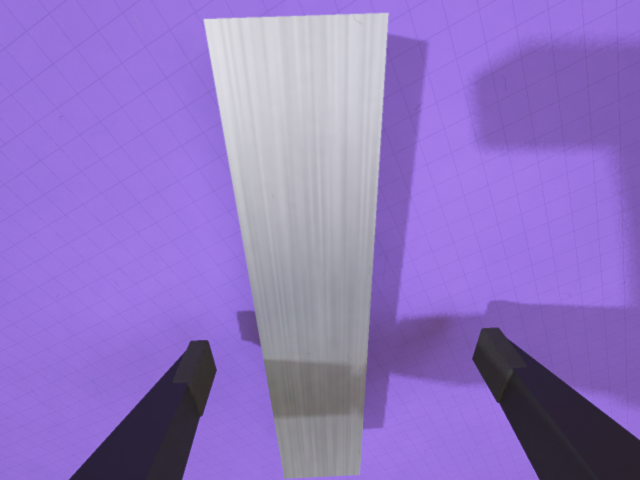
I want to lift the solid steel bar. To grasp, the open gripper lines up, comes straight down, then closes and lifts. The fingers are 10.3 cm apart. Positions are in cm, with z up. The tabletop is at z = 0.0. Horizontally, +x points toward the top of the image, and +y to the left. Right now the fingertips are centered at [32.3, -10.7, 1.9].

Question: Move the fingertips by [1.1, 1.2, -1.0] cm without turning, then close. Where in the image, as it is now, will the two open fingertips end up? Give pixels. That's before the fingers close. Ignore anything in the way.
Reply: [185, 315] and [440, 304]

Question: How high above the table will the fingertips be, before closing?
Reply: 0.8 cm

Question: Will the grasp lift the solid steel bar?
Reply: Yes
